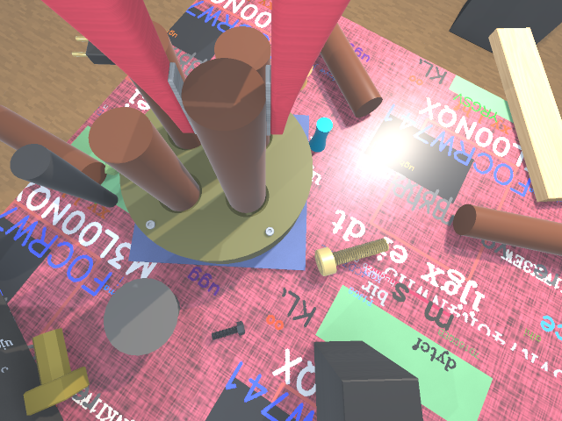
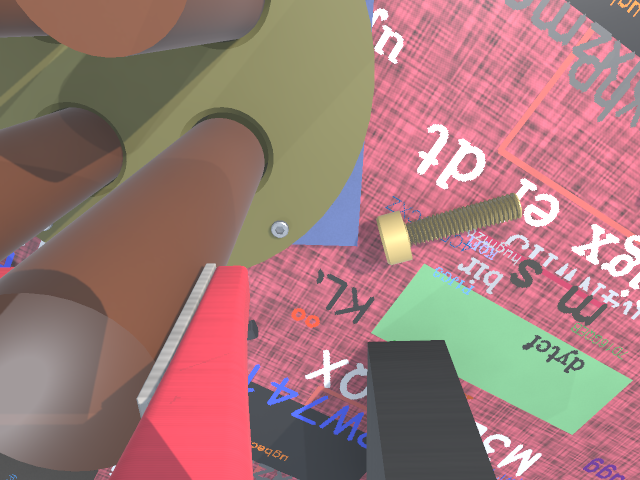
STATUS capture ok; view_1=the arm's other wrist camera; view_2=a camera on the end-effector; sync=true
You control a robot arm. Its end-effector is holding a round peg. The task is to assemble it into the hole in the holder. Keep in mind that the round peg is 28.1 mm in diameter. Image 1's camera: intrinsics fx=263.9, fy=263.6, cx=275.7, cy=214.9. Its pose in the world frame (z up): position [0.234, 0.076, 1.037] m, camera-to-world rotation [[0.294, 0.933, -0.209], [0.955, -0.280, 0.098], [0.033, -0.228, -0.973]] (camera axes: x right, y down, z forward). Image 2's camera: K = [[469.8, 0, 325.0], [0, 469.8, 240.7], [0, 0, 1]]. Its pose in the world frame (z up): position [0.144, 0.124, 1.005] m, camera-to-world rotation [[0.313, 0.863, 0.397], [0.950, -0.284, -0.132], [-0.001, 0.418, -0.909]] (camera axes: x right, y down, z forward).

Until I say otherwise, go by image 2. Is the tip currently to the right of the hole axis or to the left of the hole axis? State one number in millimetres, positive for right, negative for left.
0

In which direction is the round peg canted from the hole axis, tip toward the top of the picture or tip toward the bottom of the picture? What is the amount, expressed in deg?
0 deg
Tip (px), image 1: [246, 194]
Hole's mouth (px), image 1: [247, 195]
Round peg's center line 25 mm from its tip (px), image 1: [243, 182]
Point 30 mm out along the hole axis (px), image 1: [243, 181]
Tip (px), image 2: [222, 160]
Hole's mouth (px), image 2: [225, 156]
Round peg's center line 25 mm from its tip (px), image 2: [206, 182]
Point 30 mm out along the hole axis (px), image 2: [205, 183]
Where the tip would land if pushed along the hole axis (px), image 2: [225, 157]
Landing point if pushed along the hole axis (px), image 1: [246, 196]
